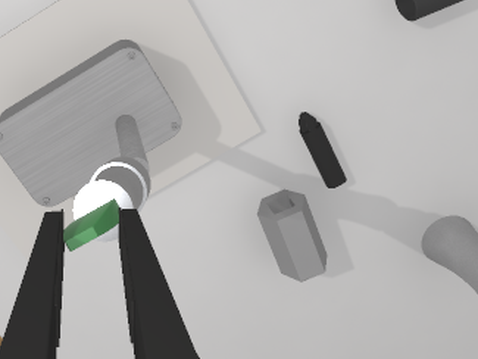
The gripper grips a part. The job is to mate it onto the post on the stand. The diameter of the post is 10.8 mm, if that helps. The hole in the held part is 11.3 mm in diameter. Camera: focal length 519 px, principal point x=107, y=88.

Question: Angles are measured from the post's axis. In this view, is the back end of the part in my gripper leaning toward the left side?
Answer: Yes

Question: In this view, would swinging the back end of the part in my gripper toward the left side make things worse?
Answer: Yes

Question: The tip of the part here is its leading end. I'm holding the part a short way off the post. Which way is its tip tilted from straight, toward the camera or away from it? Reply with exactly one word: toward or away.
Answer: away

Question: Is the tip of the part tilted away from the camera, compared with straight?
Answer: Yes

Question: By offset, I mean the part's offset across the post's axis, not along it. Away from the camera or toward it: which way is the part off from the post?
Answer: toward

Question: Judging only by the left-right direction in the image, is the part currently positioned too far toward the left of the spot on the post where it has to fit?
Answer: Yes

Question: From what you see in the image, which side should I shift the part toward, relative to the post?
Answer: The right
